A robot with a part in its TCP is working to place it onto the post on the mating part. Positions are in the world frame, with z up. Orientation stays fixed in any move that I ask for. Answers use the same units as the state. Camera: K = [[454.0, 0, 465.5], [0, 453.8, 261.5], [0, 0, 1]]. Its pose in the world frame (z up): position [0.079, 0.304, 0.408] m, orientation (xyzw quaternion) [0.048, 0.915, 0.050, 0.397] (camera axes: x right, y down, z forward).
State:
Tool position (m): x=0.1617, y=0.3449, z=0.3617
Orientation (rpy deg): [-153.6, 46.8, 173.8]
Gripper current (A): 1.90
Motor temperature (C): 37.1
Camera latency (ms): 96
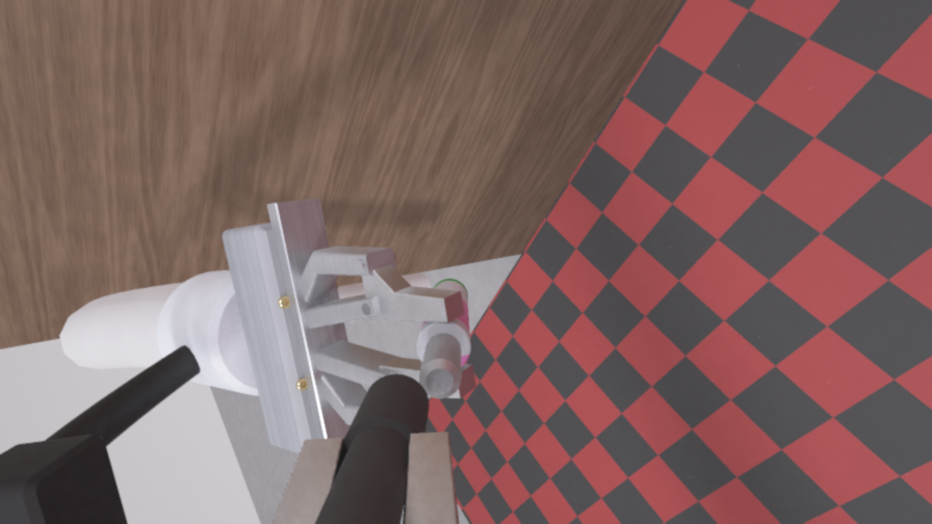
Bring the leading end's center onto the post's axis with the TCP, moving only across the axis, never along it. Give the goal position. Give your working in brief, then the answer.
Now at x=0.1617, y=0.3449, z=0.3617
Move by x=-0.0083, y=-0.0040, z=-0.0082
x: 0.1617 - 0.0083 = 0.1534
y: 0.3449 - 0.0040 = 0.3409
z: 0.3617 - 0.0082 = 0.3535
So: x=0.1534, y=0.3409, z=0.3535

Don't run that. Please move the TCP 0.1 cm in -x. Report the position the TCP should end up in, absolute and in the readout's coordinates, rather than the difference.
x=0.1607, y=0.3449, z=0.3617
